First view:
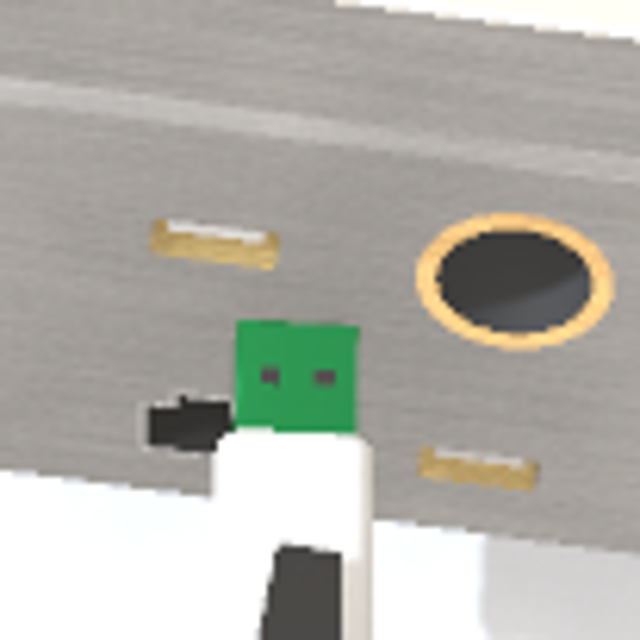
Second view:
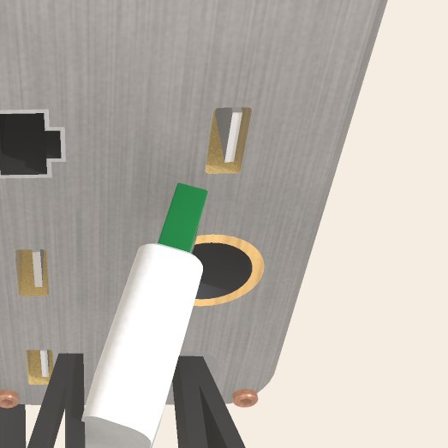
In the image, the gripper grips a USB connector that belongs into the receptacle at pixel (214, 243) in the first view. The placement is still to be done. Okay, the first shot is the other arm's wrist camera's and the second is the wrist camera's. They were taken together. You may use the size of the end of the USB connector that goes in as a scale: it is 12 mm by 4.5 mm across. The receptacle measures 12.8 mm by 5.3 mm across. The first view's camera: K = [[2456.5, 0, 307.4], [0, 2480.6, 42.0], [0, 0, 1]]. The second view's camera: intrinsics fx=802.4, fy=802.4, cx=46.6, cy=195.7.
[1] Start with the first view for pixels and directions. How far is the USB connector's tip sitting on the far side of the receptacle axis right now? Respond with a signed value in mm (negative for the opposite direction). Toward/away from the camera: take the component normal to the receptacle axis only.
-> 5.0

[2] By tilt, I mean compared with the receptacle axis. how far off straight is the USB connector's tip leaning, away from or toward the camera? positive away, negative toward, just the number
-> -19°

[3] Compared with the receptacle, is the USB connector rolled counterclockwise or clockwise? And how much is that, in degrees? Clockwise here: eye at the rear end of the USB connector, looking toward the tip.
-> clockwise, 3°

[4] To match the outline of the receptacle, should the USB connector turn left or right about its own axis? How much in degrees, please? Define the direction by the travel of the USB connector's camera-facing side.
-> left, 3°

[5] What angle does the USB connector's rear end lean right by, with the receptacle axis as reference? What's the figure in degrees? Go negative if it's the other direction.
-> 7

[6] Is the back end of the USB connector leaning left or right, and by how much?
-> Right, 7°
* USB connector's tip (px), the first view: (296, 329)
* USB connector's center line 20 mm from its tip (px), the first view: (292, 528)
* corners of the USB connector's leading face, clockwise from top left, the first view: (237, 317), (359, 324), (354, 340), (234, 334)
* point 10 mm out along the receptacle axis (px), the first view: (200, 320)
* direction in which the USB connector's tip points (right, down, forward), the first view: [0.02, -0.88, 0.47]
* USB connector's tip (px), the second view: (187, 210)
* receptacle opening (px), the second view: (227, 141)
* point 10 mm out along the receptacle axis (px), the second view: (237, 191)
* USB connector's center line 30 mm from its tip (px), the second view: (131, 388)
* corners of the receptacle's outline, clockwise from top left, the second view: (214, 107), (252, 107), (240, 173), (204, 173)
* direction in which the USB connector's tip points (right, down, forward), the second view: [0.34, -0.75, 0.57]
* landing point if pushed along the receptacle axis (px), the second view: (184, 186)
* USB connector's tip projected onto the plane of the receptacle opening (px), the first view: (301, 292)

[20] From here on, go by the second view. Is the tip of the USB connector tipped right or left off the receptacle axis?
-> right
